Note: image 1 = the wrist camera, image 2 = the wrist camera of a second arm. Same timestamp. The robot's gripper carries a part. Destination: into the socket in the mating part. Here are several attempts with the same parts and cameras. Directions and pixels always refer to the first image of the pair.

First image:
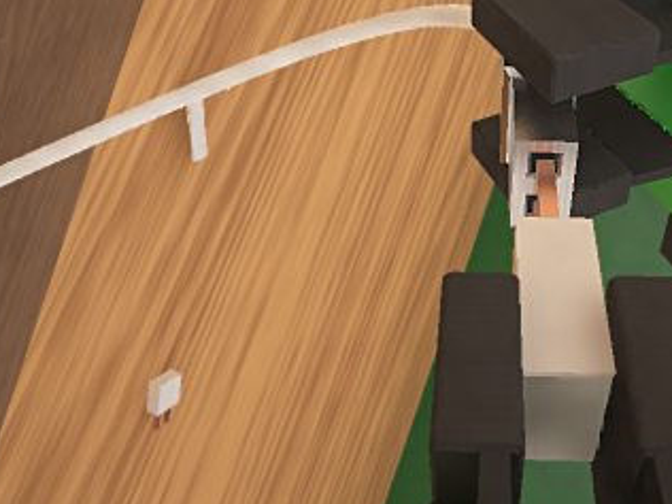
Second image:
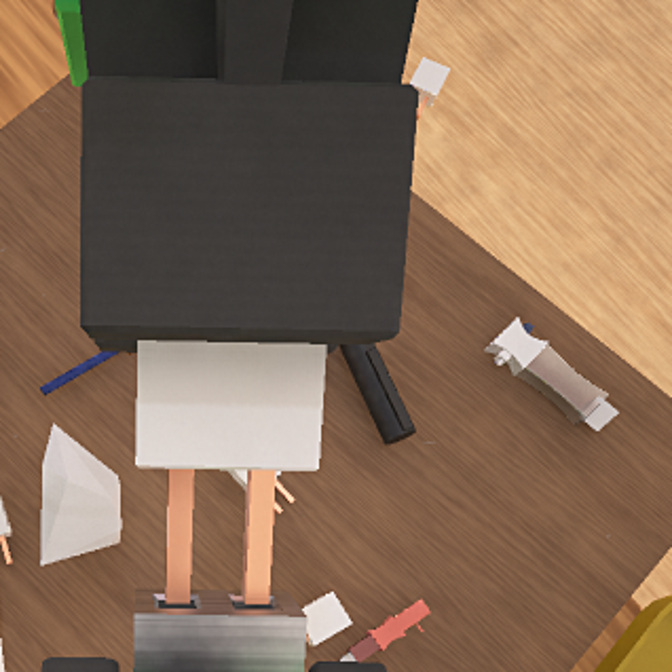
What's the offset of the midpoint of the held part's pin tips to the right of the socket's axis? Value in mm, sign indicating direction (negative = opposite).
0.0

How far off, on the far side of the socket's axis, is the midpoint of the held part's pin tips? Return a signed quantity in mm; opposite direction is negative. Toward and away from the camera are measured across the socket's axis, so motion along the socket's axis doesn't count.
0.0

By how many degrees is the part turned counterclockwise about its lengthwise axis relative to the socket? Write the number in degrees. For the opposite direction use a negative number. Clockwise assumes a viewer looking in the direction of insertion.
0

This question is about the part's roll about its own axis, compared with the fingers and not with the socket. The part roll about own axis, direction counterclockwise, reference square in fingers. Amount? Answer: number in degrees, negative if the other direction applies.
0

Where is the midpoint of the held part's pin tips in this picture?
[542, 187]

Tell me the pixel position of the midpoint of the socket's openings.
[542, 186]

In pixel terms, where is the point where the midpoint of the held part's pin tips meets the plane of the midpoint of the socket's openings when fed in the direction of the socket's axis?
[542, 186]

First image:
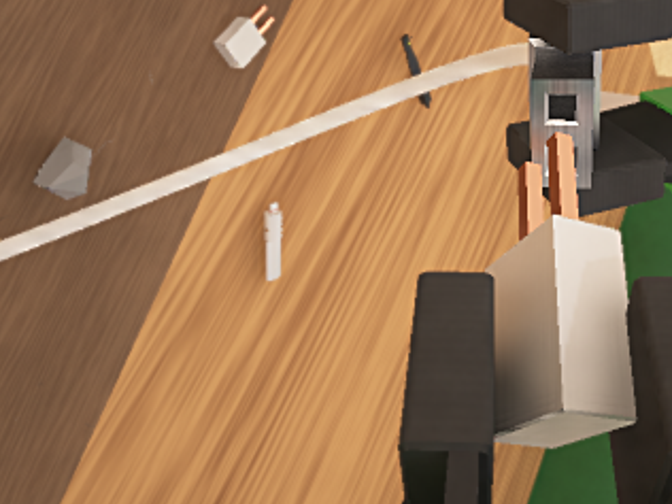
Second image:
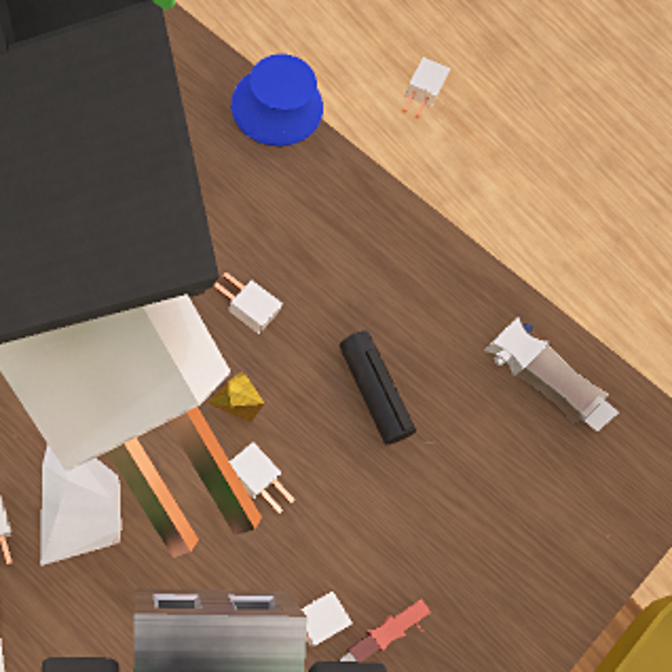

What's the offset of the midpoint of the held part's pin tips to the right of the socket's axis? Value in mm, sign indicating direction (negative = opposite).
-2.2

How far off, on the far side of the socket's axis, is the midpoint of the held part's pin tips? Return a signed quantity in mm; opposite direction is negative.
0.2

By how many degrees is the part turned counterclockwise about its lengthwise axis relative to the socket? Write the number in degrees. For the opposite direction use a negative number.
-31

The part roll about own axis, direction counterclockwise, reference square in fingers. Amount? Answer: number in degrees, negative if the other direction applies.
-25

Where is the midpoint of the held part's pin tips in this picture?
[543, 153]

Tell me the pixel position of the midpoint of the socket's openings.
[561, 135]

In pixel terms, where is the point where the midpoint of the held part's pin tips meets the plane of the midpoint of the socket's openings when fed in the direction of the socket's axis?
[546, 134]

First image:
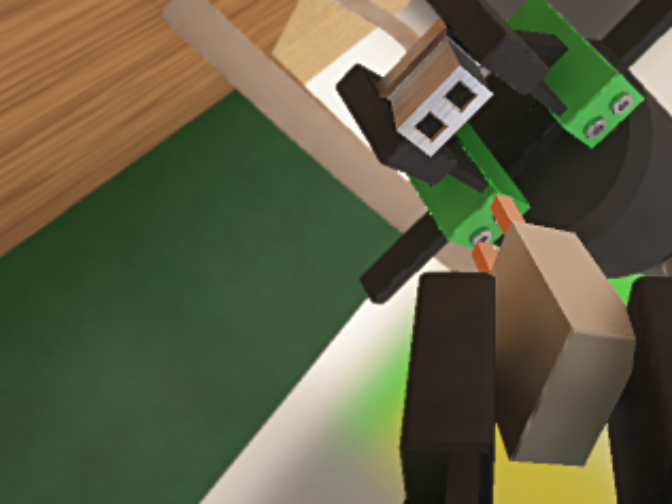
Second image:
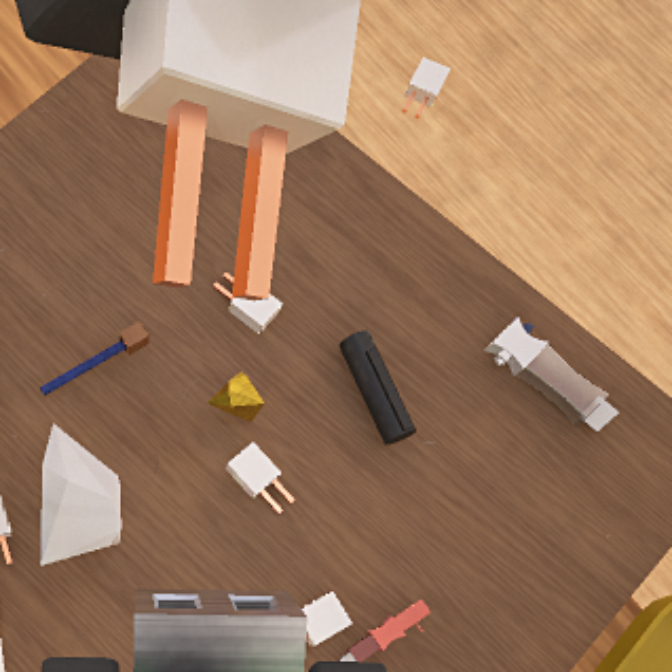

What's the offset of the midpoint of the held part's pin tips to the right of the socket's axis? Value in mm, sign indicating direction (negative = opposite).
0.5

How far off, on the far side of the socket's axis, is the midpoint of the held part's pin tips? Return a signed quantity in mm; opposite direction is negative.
5.4

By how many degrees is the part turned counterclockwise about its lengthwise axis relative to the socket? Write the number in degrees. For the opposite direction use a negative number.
24

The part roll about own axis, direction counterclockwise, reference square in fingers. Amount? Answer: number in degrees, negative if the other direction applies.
-20

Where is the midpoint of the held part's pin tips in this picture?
[490, 226]

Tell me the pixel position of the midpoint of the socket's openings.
[445, 112]

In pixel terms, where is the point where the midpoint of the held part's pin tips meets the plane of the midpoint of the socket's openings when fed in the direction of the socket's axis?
[456, 135]
